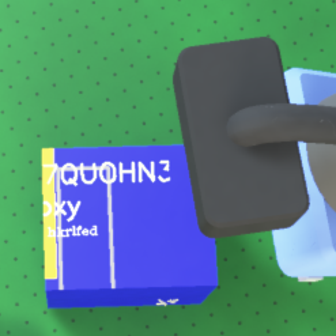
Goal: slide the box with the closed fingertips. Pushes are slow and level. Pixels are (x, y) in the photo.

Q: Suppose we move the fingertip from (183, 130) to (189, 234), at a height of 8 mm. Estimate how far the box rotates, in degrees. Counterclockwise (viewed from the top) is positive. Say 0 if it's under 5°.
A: -29
